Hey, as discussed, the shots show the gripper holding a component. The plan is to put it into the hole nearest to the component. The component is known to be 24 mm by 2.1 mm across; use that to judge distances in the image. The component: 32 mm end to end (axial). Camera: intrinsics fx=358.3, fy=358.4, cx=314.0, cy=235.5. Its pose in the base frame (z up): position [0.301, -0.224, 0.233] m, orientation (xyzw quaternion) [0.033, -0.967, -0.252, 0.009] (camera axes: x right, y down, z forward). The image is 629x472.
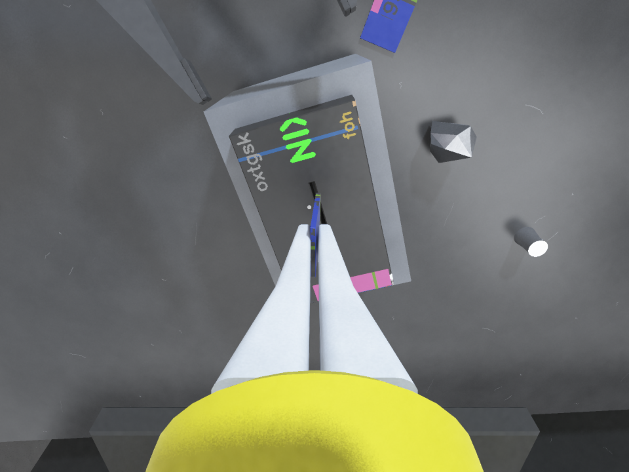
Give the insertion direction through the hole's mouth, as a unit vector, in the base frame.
[0.00, 0.00, -1.00]

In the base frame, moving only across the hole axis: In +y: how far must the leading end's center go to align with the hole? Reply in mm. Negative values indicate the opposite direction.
0

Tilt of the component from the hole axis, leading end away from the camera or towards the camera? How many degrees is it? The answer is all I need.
2 deg towards

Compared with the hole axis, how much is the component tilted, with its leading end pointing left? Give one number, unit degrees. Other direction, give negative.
-4

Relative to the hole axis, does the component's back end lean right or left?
Left

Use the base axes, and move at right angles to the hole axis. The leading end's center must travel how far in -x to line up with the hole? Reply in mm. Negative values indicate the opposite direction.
0

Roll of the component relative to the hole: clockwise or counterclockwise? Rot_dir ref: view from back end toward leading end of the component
Clockwise

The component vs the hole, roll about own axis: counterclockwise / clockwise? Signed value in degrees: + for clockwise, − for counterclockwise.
16

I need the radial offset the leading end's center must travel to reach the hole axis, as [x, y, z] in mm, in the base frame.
[0.0, 0.0, 0.0]
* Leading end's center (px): [318, 215]
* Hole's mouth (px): [318, 204]
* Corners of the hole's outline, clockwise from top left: [309, 183], [313, 182], [326, 224], [321, 225]
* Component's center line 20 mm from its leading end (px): [315, 237]
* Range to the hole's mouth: 18.3 cm
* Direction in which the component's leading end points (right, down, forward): [0.07, -0.53, 0.85]
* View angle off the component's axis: 29 deg
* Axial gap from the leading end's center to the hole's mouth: 12 mm
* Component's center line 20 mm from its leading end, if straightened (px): [318, 236]
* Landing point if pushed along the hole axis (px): [318, 204]
